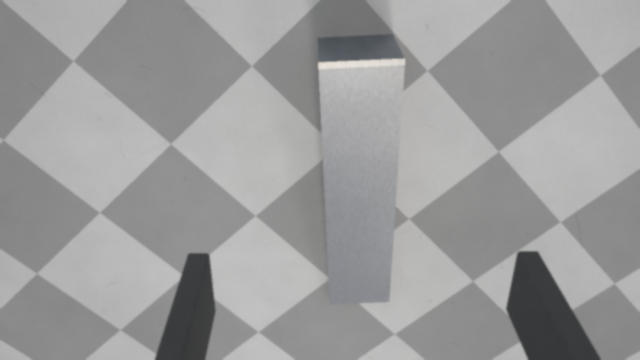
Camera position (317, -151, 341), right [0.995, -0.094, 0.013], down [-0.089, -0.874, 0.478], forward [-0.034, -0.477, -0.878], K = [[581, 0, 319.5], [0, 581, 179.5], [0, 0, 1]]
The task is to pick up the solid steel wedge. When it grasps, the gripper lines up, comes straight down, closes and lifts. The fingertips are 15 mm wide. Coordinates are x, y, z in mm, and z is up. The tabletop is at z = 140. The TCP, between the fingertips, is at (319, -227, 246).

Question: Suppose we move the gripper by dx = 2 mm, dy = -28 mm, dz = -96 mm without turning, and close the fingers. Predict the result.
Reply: It's held firmly, and lifts cleanly.
